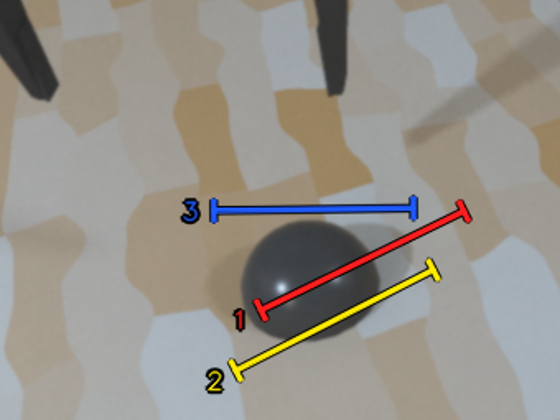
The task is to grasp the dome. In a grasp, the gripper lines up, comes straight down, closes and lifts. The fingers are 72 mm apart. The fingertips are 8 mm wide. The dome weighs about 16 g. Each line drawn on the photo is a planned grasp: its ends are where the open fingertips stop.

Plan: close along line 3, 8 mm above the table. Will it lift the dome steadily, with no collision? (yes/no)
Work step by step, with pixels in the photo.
Open fingertips: [213, 210] and [413, 208]
Way in: clear.
Between the pads: nothing. They close 5 mm to the side of it.
Answer: no
